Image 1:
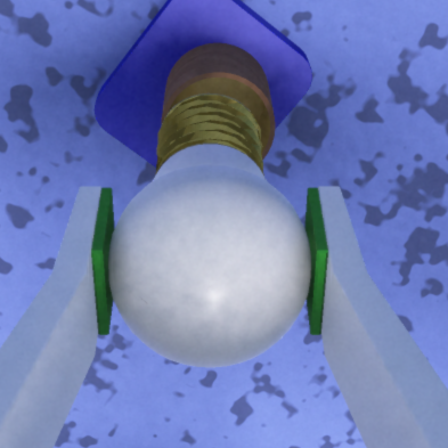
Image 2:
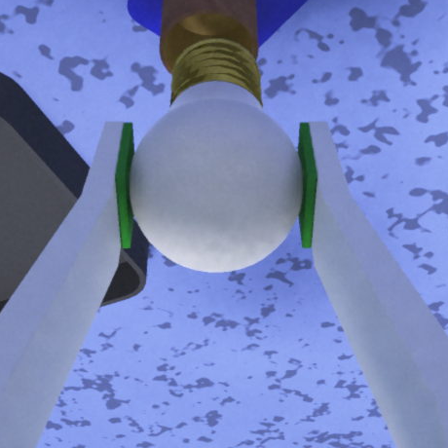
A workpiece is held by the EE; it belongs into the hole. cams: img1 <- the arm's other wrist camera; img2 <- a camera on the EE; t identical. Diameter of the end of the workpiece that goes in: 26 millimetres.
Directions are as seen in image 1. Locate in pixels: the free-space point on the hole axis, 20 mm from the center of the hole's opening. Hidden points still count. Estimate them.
[218, 155]

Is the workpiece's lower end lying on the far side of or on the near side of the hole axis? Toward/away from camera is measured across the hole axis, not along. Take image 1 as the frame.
Near side

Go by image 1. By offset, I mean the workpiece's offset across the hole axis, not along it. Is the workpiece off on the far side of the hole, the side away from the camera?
No

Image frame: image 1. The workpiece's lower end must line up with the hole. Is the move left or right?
Right

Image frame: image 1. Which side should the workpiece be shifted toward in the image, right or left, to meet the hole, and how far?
Right, 2.2 mm

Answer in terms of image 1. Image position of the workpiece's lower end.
[209, 136]

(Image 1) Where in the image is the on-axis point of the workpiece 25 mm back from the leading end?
[209, 191]

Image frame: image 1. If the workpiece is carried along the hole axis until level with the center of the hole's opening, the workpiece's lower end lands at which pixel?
[209, 123]

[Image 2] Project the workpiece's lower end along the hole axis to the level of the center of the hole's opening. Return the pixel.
[216, 54]

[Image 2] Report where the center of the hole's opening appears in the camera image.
[208, 50]

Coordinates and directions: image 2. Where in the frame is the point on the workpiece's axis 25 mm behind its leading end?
[216, 121]

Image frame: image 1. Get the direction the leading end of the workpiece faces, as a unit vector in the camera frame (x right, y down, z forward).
[0.00, -0.58, 0.81]

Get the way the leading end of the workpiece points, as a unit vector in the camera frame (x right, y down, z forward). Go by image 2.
[0.00, -0.58, 0.81]

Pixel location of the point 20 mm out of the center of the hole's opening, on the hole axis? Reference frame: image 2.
[208, 94]

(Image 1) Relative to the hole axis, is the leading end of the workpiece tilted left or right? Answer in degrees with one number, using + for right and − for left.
0.2

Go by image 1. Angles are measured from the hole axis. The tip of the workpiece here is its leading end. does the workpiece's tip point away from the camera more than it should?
no

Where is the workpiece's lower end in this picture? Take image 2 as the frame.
[216, 75]

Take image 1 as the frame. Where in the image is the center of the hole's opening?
[218, 128]
